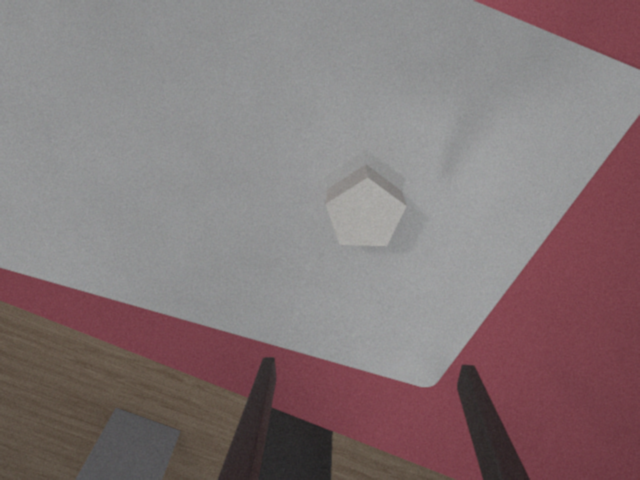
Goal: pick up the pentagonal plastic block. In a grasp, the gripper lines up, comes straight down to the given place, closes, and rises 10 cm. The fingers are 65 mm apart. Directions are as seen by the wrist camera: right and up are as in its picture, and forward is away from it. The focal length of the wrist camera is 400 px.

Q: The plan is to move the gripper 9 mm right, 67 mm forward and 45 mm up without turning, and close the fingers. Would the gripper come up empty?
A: No.

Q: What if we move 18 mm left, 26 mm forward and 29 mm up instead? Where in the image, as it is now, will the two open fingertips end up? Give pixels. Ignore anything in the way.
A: (240, 279) and (394, 284)

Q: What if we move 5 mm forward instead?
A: (277, 363) and (454, 370)

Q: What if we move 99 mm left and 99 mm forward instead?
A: (130, 315) and (236, 319)

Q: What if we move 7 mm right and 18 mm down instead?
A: (296, 417) and (480, 426)
